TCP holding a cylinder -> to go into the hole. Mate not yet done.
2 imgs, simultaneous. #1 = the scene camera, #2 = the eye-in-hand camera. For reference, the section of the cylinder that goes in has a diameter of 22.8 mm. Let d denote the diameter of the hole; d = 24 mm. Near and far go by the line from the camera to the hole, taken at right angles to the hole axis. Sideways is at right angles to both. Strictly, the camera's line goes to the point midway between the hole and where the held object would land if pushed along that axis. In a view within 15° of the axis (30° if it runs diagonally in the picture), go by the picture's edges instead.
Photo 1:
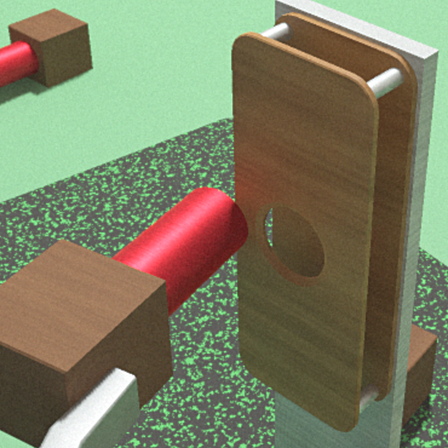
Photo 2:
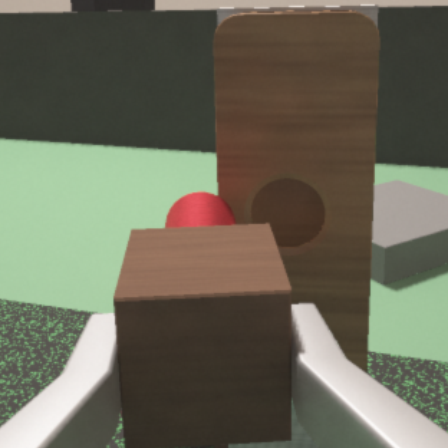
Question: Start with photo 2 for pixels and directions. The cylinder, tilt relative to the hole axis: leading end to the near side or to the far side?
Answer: Far side
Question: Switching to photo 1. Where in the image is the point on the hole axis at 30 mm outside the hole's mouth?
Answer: (216, 297)
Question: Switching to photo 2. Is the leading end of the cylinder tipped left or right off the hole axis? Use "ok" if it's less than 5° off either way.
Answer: Left
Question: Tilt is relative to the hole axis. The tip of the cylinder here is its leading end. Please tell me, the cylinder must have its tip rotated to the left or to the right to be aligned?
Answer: To the right.
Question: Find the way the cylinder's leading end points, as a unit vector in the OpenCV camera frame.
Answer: [-0.06, -0.25, 0.97]
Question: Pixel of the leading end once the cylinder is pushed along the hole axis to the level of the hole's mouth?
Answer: (201, 222)
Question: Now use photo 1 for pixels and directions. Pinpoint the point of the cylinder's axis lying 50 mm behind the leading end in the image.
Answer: (107, 317)
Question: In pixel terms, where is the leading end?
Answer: (216, 219)
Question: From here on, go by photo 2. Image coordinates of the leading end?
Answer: (200, 225)
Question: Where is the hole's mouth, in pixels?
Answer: (287, 215)
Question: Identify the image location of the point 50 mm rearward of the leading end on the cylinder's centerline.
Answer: (203, 297)
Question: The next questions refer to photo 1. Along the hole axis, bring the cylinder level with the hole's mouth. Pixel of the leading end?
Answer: (221, 216)
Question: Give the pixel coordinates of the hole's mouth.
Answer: (290, 245)
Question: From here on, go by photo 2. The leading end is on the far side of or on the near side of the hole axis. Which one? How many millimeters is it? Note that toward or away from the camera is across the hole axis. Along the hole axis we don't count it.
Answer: Far side, 10.8 mm
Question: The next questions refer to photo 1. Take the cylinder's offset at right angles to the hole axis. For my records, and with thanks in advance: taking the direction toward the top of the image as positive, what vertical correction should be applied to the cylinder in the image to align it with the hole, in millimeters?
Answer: -18.8 mm
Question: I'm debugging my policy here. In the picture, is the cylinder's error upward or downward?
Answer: Upward
